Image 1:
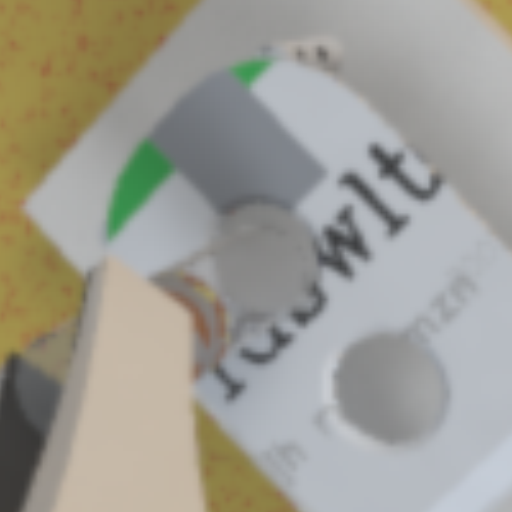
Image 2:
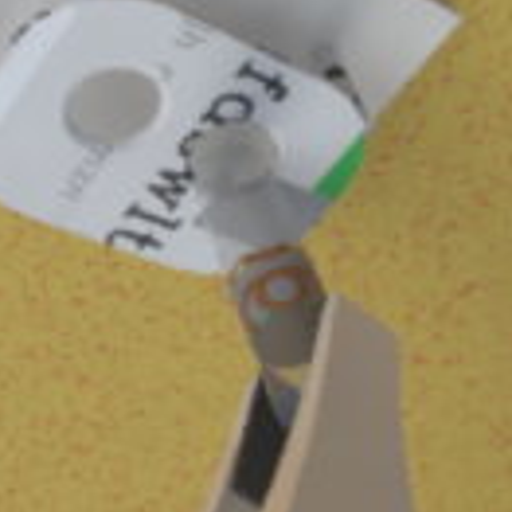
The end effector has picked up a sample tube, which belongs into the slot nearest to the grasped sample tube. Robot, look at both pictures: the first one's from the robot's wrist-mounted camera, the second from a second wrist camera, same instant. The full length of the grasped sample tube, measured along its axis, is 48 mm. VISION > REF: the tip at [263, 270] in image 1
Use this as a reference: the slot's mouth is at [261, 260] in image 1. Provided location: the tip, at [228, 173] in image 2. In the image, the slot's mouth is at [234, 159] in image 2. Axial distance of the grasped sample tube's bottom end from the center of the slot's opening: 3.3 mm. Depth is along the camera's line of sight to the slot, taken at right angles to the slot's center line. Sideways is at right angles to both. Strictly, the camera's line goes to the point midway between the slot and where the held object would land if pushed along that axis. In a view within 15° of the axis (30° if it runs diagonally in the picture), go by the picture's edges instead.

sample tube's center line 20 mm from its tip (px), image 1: [194, 314]
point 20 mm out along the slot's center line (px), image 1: [195, 291]
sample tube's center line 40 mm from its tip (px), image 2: [303, 355]
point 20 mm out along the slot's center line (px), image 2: [266, 248]
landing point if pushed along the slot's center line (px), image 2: [224, 159]
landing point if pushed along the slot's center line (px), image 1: [273, 265]
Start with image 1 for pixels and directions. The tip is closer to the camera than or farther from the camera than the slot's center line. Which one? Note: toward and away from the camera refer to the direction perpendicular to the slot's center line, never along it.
closer
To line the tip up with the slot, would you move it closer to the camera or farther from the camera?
farther
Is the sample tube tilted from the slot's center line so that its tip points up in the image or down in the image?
up
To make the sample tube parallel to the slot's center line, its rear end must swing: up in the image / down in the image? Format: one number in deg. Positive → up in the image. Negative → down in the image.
3
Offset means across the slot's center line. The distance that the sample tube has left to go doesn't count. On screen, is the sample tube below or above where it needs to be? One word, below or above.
below
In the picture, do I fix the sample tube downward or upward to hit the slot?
Fix it upward in the picture.
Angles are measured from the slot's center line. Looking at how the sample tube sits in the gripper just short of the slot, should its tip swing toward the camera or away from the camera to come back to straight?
Its tip should swing 3° away from the camera.
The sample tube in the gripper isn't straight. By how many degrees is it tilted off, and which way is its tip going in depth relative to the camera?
3°, tip toward the camera
